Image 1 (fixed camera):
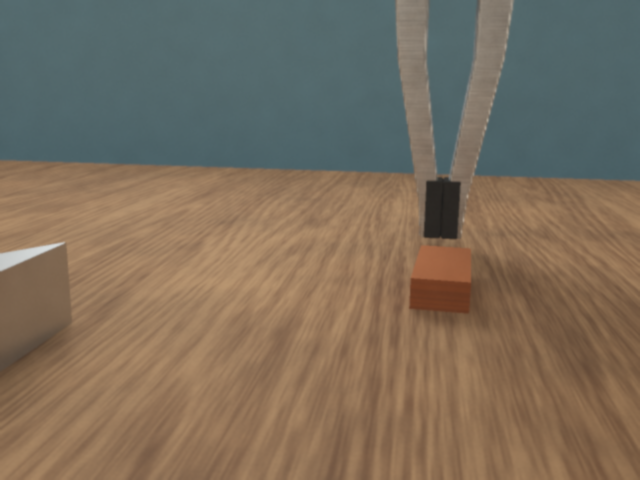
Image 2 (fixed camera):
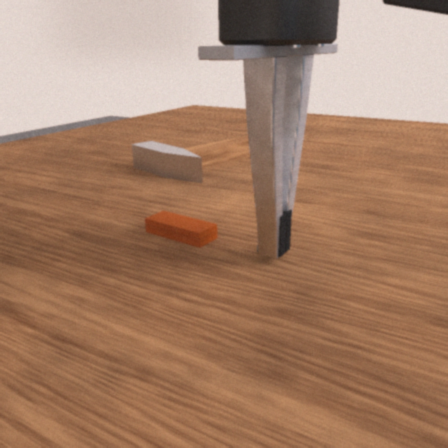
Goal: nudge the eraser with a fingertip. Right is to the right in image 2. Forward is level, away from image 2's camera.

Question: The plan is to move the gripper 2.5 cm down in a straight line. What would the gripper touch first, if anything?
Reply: The table
